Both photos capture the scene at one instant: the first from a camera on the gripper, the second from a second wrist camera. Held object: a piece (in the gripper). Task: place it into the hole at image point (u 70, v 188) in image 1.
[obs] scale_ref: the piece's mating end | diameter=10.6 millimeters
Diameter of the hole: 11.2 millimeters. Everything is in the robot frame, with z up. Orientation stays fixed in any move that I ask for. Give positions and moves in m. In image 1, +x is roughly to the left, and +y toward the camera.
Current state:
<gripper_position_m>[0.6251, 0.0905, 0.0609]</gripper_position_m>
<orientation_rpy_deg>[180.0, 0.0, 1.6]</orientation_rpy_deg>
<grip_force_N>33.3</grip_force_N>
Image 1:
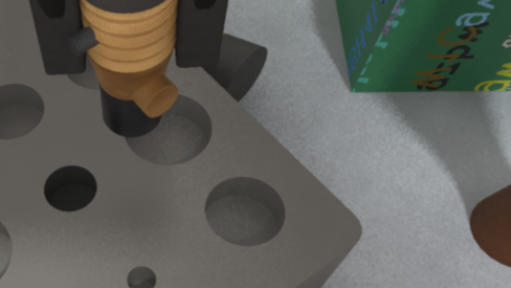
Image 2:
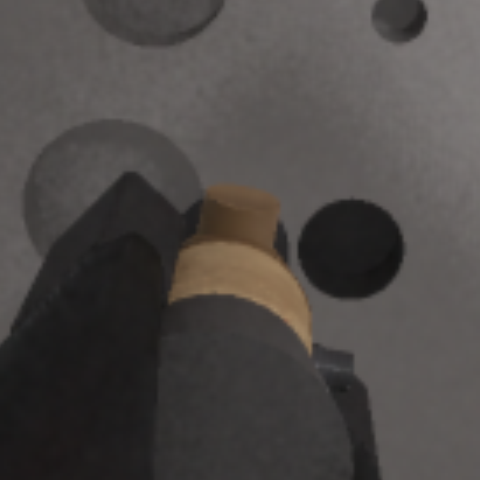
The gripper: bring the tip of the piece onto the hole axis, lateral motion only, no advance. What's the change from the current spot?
[0.0133, 0.0040, 0.0000]
